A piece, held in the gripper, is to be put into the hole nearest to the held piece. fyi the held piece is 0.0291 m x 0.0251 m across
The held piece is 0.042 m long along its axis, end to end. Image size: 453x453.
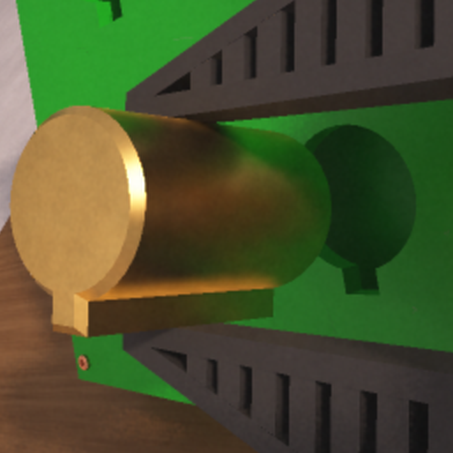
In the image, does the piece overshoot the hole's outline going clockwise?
Yes.
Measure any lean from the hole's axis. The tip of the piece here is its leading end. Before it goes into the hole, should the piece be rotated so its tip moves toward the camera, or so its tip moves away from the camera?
It should be rotated so its tip moves toward the camera.
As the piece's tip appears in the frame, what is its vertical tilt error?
Tip tilted down
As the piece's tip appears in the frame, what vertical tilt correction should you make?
Tip tilted up
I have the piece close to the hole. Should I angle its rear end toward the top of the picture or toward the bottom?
Bottom
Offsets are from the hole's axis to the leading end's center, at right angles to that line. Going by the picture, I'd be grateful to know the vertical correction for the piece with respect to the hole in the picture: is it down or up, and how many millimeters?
Down, 0.9 mm
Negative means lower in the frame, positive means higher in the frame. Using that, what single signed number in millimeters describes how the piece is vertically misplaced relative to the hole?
+0.9 mm
